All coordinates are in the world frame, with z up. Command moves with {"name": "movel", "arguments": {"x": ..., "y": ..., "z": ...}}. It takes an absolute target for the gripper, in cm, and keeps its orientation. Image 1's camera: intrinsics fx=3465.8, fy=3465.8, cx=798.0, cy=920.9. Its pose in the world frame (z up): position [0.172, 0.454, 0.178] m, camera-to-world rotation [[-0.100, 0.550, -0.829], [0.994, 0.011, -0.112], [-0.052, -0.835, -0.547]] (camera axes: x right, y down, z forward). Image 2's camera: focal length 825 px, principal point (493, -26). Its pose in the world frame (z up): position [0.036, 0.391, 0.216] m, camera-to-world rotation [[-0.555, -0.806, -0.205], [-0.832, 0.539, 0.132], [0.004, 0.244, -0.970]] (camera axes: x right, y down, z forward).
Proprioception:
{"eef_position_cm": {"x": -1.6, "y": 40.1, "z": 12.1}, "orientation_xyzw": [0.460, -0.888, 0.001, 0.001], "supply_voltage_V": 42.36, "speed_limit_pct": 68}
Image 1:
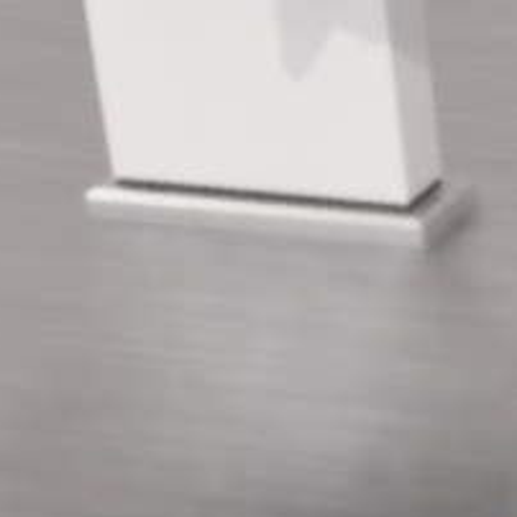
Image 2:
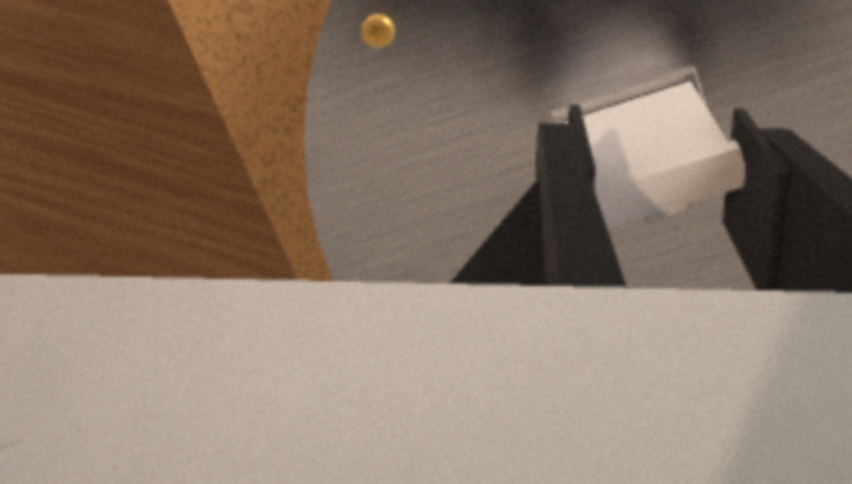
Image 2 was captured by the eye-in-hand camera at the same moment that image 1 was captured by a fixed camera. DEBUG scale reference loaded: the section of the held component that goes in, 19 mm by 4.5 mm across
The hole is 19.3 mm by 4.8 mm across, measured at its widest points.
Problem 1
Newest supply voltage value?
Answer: 42.36 V

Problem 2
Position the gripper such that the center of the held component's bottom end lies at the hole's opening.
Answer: {"name": "movel", "arguments": {"x": -1.6, "y": 40.1, "z": 12.1}}
